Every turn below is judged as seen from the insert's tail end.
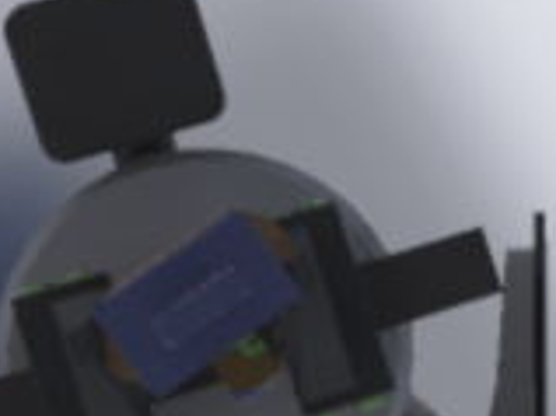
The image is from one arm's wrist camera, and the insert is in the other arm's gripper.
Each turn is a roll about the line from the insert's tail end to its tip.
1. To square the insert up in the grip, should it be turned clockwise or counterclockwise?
counterclockwise
